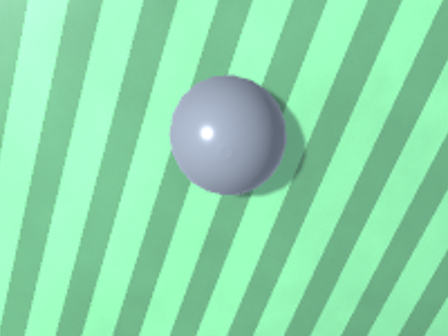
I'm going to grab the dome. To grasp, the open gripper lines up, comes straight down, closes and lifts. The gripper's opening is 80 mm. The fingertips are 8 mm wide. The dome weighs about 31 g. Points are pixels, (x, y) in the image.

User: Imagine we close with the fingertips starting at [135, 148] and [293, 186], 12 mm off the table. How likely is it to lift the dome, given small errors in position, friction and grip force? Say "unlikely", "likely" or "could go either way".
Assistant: could go either way
